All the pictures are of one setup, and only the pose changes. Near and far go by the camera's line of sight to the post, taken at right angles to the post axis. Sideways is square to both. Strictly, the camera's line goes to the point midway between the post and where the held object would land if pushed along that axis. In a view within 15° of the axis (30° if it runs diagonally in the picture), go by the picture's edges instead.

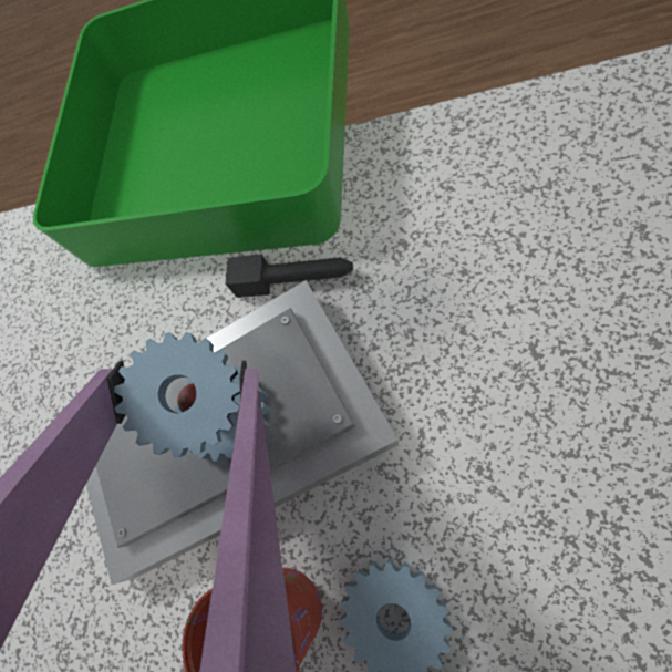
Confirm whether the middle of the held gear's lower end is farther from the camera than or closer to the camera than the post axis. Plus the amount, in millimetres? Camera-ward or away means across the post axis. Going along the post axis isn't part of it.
2.2 mm closer
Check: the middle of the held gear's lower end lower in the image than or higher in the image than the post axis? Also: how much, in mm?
0.1 mm lower
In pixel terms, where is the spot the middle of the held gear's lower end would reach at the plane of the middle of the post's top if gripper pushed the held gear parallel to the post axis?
(193, 400)

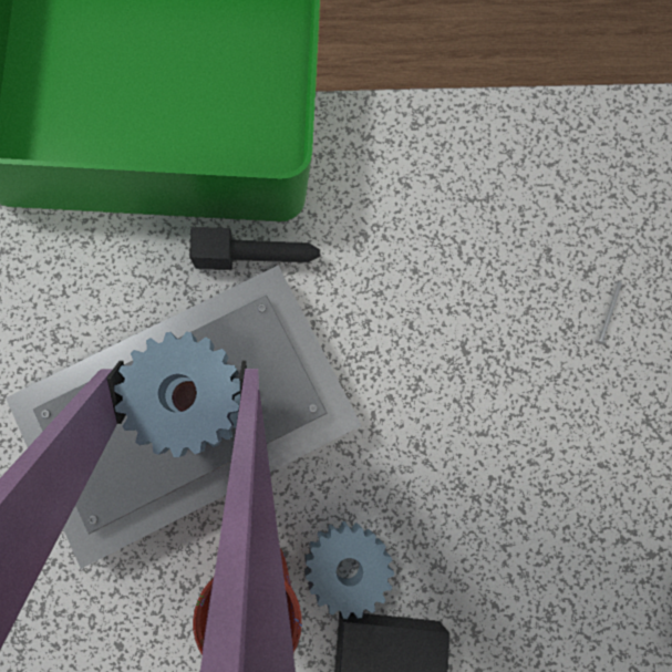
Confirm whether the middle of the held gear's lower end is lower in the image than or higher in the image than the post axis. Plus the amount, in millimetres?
0.1 mm higher
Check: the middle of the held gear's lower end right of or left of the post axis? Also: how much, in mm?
0.2 mm right
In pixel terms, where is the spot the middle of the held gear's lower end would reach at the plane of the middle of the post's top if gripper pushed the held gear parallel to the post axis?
(187, 396)

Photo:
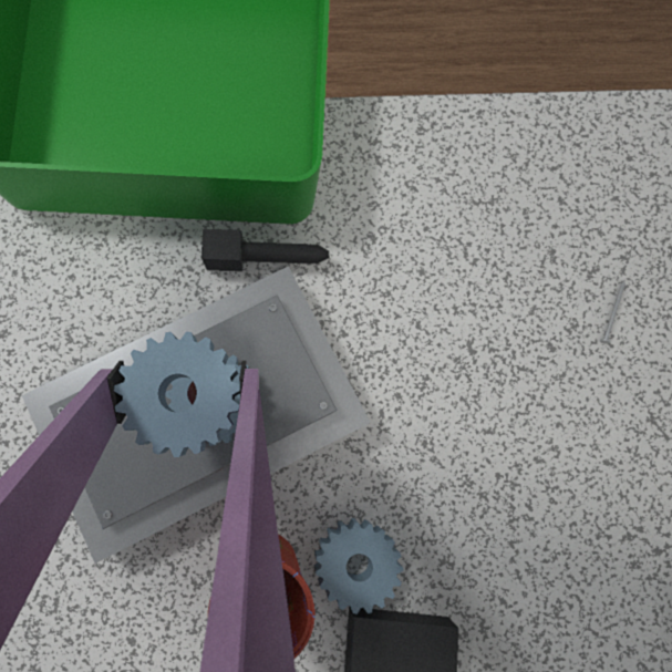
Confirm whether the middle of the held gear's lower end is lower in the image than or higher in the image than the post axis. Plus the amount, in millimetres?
2.0 mm lower
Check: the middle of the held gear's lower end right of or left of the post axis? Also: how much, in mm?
5.2 mm left
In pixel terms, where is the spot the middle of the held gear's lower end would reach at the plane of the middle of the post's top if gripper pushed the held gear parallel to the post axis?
(189, 397)

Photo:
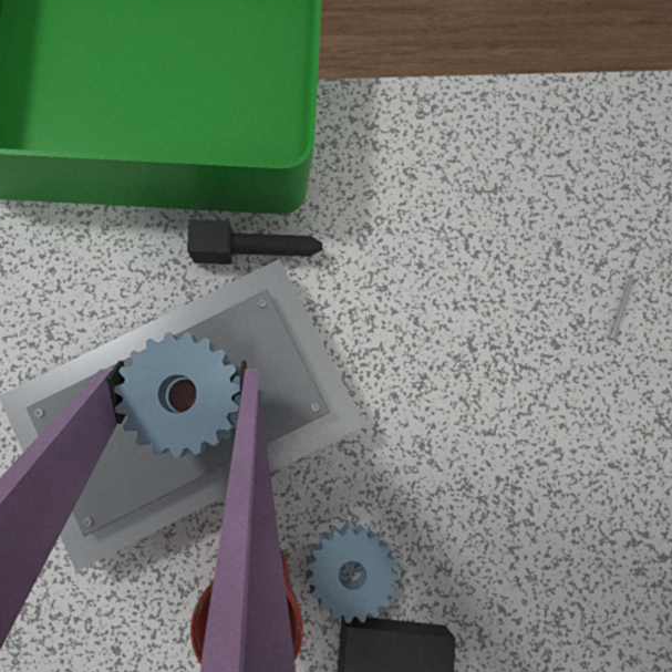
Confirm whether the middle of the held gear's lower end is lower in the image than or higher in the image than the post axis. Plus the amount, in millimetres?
0.0 mm
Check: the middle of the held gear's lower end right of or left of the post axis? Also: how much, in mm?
0.0 mm
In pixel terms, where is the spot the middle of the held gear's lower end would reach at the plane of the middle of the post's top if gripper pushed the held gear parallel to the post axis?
(184, 395)

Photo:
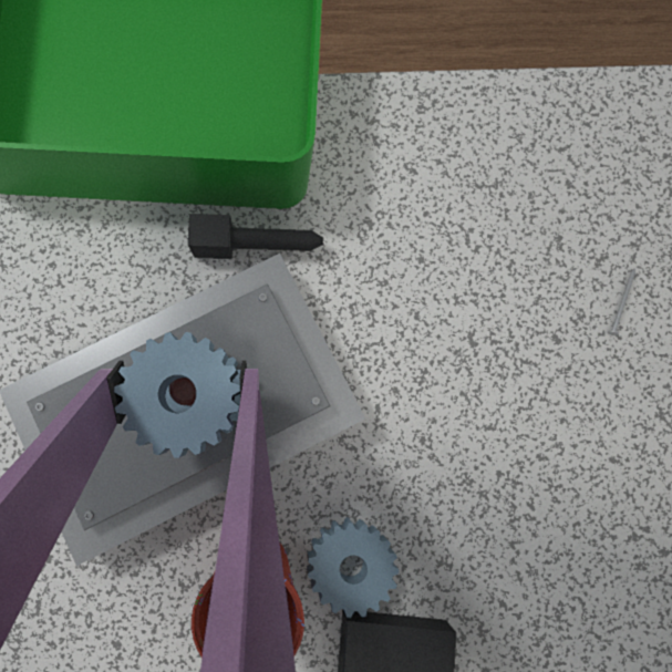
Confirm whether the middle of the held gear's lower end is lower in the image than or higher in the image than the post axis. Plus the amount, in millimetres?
2.9 mm lower
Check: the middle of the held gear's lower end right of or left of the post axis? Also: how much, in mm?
0.3 mm left
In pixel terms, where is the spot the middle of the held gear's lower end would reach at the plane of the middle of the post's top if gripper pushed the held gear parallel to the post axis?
(183, 395)

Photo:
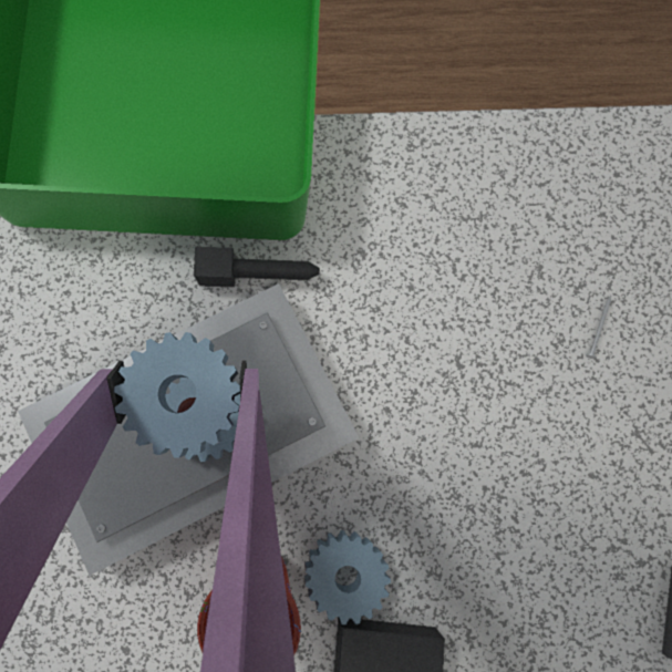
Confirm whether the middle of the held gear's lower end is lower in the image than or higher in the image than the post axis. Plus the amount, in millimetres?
6.1 mm higher
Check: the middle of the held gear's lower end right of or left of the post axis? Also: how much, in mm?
0.1 mm right
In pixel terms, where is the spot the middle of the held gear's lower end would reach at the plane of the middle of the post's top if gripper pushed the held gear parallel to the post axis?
(192, 398)

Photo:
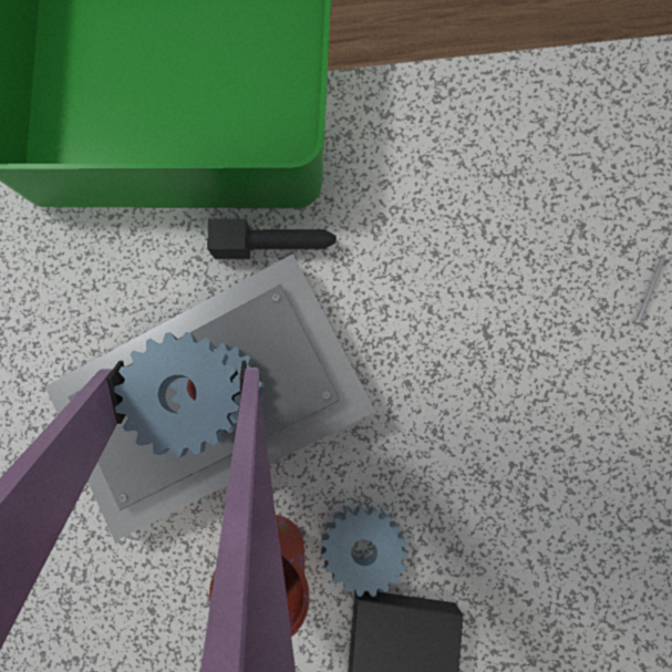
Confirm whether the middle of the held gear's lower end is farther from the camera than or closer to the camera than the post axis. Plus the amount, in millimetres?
1.3 mm farther
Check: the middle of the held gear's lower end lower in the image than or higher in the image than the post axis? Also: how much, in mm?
4.1 mm lower
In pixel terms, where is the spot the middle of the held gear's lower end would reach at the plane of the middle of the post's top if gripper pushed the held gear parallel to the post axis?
(196, 396)

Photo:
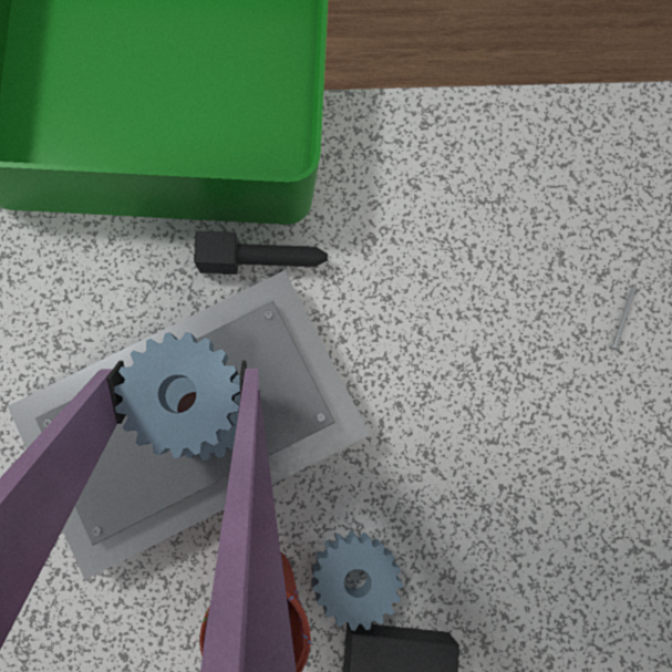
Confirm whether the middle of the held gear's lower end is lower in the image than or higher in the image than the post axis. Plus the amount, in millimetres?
5.0 mm higher
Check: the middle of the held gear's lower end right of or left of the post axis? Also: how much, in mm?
3.0 mm left
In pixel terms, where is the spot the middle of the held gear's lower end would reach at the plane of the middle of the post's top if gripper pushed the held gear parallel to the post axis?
(185, 396)
